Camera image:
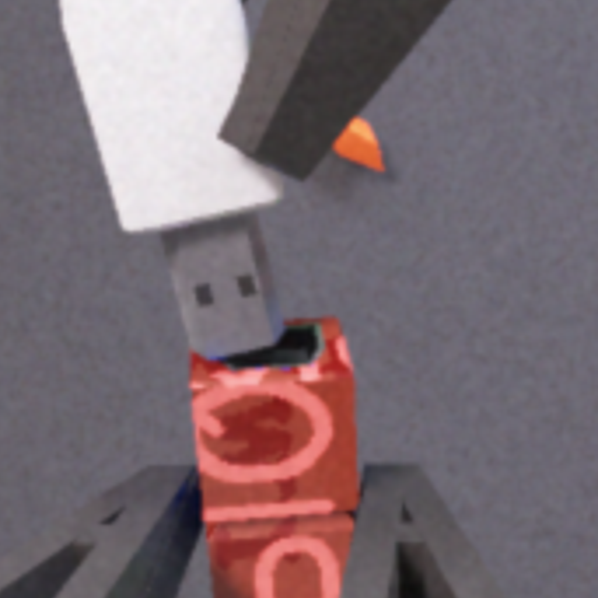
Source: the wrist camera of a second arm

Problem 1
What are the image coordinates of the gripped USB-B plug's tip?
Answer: [238, 338]
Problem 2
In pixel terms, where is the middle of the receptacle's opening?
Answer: [268, 347]
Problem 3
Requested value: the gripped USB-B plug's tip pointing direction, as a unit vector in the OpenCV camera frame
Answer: [0.15, 0.85, 0.51]
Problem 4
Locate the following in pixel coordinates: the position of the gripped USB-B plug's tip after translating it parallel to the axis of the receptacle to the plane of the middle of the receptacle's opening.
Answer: [239, 348]
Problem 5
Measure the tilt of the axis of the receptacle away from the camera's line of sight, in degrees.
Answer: 66
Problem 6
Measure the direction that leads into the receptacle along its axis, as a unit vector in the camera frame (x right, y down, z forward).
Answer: [-0.01, 0.85, 0.52]
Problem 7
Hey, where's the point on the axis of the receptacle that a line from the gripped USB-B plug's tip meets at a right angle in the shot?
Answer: [267, 337]
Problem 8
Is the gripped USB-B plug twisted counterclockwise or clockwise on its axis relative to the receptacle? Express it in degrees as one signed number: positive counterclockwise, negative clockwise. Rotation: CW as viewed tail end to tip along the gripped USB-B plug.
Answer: 2
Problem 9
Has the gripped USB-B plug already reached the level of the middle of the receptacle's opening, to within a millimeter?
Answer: yes
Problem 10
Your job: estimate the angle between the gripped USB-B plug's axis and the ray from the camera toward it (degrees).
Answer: 69
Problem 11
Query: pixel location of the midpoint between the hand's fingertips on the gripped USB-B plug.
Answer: [192, 132]
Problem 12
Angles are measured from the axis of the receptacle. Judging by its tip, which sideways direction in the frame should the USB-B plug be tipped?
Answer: Left
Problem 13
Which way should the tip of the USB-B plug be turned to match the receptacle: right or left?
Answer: Left
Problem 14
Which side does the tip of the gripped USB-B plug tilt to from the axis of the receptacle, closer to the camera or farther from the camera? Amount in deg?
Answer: 2° closer
